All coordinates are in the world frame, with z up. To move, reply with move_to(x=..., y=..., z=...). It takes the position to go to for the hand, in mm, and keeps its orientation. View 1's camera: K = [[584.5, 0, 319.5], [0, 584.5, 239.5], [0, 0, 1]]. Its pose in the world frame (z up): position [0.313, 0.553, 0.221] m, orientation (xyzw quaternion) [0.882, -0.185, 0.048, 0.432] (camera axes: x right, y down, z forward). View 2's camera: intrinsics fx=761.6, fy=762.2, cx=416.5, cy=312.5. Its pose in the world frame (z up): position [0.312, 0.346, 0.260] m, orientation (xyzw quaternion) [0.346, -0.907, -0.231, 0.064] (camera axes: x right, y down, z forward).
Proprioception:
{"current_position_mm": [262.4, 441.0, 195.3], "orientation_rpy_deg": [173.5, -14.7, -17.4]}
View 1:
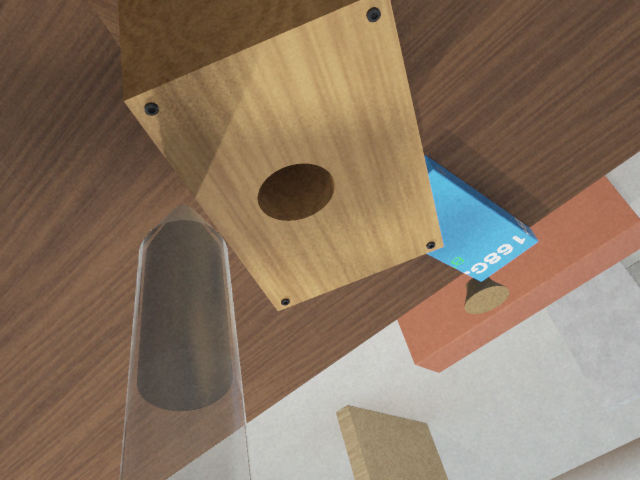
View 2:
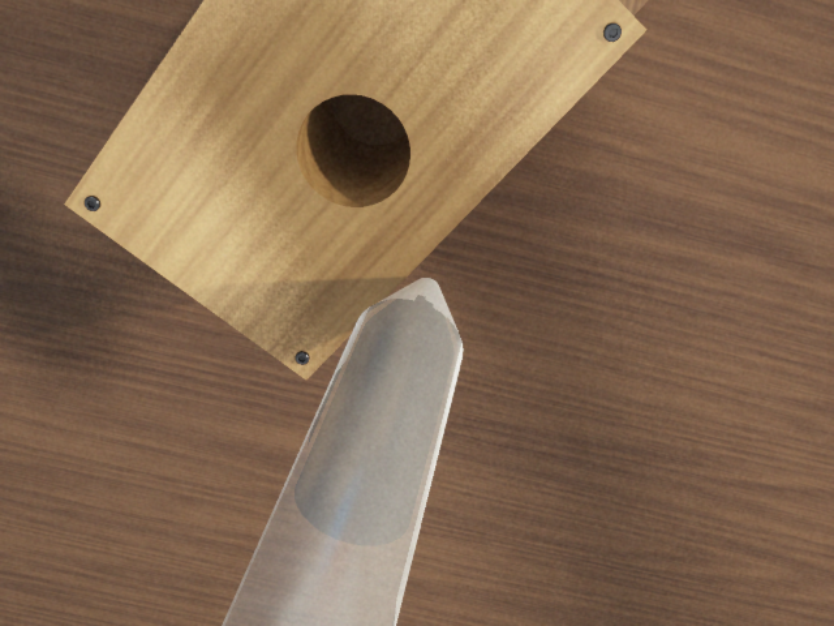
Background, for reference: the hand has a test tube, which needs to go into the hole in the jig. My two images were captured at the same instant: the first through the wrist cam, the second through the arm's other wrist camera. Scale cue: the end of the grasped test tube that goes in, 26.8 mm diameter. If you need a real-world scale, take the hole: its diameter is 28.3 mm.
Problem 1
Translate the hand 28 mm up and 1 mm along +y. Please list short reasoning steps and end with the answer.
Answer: Now at [262.4, 441.0, 195.3]
Move by [0.0, 1.0, 28.0]
x: 262.4 + 0.0 = 262.4
y: 441.0 + 1.0 = 442.0
z: 195.3 + 28.0 = 223.3
Answer: move_to(x=262.4, y=442.0, z=223.3)

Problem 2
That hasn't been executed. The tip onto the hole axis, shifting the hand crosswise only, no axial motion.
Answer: move_to(x=299.7, y=426.5, z=195.3)
